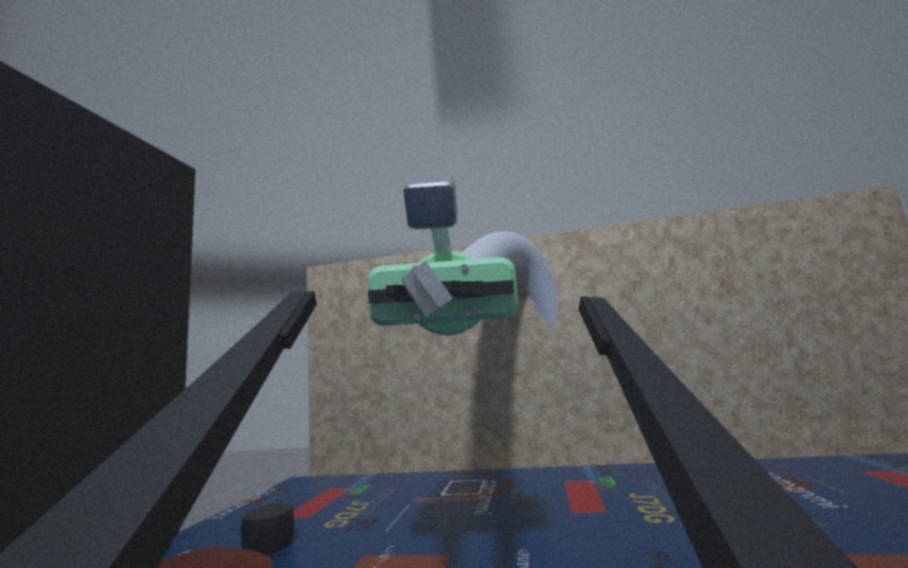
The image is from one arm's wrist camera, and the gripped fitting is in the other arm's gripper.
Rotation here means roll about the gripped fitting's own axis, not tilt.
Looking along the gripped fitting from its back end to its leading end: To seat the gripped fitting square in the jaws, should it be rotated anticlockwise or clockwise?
Anticlockwise
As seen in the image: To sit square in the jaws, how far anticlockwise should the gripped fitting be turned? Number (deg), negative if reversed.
-32
